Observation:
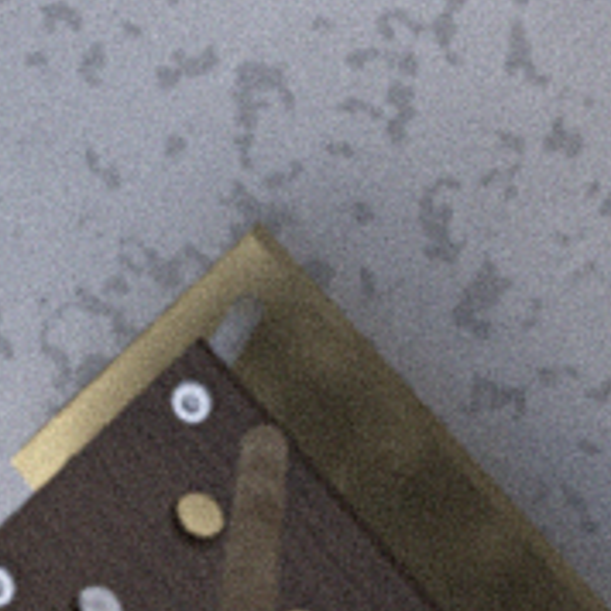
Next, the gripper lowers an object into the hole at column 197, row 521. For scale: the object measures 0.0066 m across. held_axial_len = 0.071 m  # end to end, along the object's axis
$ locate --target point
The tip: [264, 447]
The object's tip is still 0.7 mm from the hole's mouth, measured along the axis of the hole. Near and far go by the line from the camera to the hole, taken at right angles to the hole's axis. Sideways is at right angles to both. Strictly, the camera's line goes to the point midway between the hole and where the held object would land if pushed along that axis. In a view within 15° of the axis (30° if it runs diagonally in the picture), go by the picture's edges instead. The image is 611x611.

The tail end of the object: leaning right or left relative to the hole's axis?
right

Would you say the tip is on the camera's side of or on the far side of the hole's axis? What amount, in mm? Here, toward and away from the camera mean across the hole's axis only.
camera's side, 15.3 mm

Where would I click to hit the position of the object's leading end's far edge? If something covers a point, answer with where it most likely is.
[254, 468]

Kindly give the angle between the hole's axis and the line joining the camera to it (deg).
33°

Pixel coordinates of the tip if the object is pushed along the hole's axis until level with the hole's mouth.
[265, 445]

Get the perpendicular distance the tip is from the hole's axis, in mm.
15.8 mm
